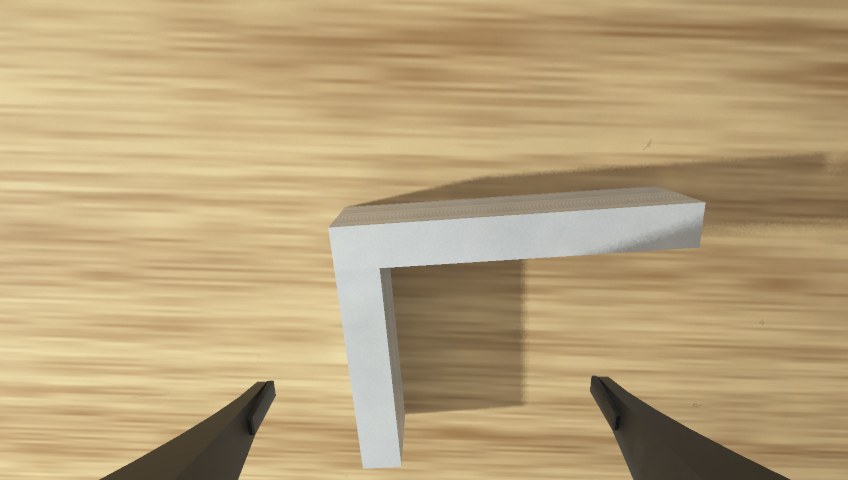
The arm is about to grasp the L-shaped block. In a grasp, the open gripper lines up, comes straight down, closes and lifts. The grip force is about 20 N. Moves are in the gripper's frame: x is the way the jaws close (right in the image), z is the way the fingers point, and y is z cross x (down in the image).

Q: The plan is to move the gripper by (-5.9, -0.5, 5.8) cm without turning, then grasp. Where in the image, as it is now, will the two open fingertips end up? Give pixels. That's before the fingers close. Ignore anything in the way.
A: (180, 289) and (394, 286)

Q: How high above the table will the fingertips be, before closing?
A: 1.5 cm

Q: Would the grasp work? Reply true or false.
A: true

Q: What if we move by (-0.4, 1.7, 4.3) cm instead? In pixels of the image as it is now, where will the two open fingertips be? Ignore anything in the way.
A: (307, 356) and (533, 352)

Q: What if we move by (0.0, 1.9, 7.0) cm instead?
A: (333, 325) and (528, 322)
